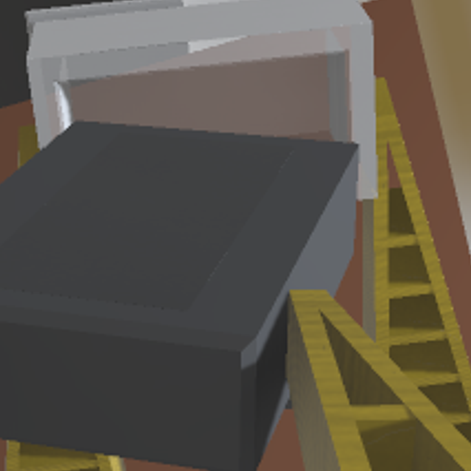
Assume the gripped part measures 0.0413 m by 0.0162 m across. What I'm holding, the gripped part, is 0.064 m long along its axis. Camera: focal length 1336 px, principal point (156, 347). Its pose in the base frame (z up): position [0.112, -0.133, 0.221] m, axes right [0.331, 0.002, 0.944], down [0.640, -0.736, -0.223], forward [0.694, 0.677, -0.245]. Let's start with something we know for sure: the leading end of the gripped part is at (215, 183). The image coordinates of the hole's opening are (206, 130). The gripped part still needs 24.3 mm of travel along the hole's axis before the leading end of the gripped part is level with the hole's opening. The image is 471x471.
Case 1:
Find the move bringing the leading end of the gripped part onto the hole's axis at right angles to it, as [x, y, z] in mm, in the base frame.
[0.1, 0.0, 0.1]

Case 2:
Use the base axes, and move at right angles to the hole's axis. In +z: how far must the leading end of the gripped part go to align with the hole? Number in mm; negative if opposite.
0

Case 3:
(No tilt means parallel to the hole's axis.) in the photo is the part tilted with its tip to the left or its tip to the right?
right

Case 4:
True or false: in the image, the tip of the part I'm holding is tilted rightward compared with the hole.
True

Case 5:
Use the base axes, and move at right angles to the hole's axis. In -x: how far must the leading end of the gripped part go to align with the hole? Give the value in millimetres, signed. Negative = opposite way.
0

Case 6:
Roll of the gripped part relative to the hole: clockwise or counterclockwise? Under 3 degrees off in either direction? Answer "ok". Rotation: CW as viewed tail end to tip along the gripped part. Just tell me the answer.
Clockwise

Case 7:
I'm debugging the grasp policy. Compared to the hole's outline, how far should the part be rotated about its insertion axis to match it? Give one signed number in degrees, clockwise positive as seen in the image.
-5.1°

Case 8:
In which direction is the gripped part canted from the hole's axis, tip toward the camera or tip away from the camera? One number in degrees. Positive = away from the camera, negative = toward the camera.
3.7

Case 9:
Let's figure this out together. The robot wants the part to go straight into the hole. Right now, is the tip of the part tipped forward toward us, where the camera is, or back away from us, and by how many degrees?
Back away from us, 3.7 degrees.

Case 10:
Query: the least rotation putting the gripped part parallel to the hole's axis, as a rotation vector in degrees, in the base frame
[-16, 6, 6]

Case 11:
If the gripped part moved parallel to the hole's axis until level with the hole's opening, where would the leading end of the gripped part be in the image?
(206, 130)
